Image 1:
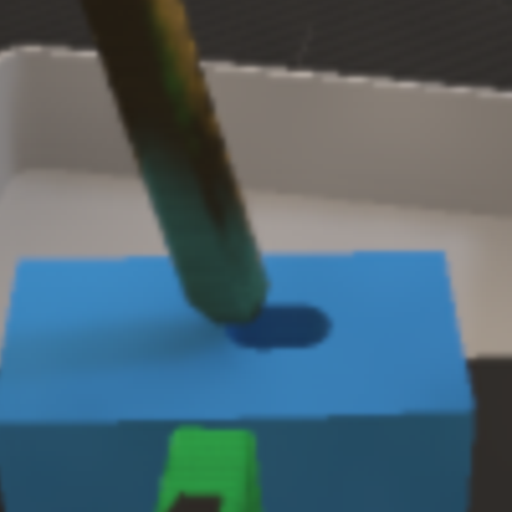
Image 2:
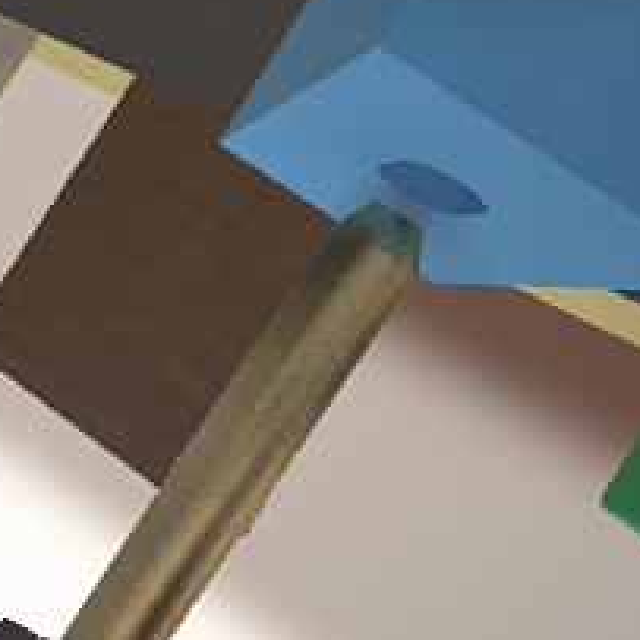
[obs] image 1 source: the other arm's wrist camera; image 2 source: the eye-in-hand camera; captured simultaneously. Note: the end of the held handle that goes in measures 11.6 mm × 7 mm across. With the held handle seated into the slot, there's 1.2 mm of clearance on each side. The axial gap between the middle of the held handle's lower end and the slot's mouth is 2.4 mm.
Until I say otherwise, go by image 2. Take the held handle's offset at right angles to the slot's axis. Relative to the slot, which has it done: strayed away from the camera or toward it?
away
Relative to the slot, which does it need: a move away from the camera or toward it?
toward
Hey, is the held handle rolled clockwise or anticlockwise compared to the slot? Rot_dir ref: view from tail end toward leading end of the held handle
Clockwise
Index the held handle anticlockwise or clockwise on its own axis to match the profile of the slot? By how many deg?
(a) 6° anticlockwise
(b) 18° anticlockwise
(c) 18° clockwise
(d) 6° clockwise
b
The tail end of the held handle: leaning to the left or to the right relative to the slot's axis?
Left
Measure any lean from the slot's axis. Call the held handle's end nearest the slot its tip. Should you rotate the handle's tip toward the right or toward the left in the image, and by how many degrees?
Toward the left, 3°
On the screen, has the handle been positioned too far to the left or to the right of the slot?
It has been positioned too far to the left.
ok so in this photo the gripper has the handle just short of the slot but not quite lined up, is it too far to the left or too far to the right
too far to the left
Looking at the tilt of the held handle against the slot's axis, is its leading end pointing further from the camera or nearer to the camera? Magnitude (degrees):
13° nearer
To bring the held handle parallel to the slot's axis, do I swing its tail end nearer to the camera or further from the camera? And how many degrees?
13° nearer
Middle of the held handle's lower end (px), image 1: (235, 314)
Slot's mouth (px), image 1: (278, 326)
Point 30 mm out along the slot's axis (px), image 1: (274, 129)
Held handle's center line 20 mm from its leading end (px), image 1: (193, 190)
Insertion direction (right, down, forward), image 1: [-0.05, 0.84, 0.53]
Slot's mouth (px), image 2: (430, 188)
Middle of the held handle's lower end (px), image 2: (398, 214)
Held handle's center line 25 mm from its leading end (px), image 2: (264, 414)
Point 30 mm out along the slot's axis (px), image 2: (270, 459)
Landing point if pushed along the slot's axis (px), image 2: (410, 194)
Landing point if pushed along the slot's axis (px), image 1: (236, 328)
